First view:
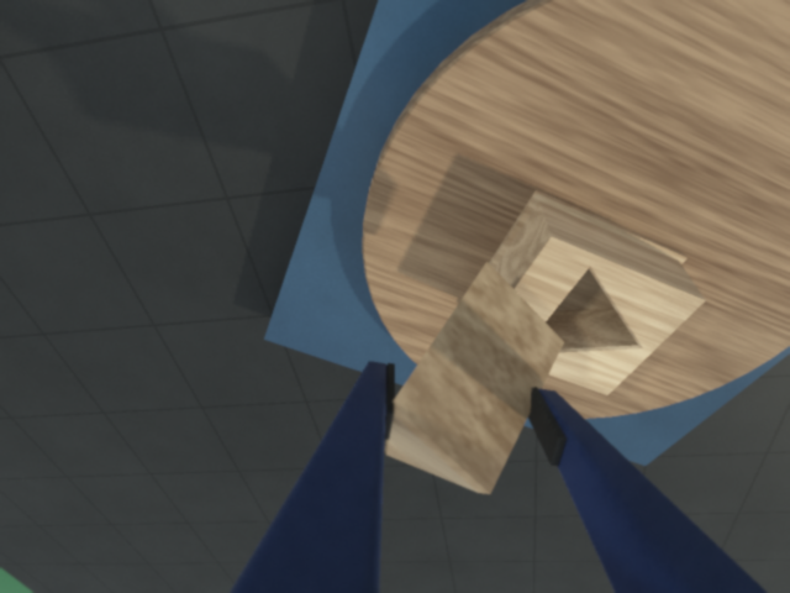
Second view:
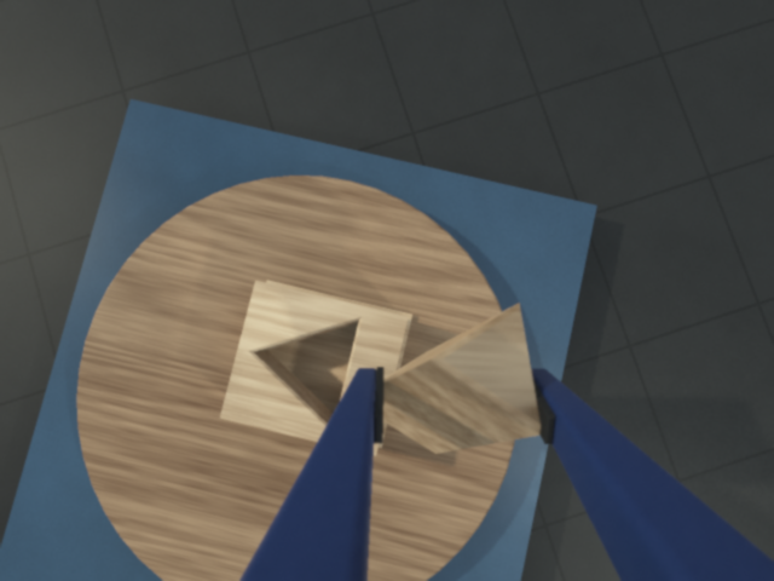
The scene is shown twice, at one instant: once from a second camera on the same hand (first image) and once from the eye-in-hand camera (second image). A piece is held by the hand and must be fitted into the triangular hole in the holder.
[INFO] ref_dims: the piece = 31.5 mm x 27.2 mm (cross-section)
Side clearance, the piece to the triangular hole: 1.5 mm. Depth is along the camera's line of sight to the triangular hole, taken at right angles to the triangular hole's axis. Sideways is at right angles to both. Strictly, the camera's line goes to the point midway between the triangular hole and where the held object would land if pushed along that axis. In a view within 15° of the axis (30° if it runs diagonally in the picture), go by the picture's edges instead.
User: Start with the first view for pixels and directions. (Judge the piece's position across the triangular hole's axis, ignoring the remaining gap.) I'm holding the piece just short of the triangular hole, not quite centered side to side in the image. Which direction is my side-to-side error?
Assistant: Leftward.
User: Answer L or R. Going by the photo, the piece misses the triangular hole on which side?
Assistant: L
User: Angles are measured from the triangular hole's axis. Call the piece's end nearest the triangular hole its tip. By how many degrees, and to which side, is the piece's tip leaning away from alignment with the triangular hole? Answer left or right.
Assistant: 31 degrees, right
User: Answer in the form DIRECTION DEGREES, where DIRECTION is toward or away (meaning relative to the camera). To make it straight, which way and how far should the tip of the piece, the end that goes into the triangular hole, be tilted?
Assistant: away 3
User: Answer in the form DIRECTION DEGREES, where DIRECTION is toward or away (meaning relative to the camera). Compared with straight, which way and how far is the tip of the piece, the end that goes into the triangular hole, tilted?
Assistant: toward 3
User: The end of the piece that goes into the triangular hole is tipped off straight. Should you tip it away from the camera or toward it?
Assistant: away
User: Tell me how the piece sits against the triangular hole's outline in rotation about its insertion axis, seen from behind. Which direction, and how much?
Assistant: Counterclockwise, 13 degrees
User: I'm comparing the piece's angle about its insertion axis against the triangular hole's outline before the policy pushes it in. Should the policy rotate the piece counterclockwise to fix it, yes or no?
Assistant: No.
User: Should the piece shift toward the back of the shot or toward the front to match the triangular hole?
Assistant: Toward the back
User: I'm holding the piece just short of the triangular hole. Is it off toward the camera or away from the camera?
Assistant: It's off toward the camera.
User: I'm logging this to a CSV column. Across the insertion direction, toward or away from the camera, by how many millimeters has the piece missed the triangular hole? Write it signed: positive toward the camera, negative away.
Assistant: 22.9
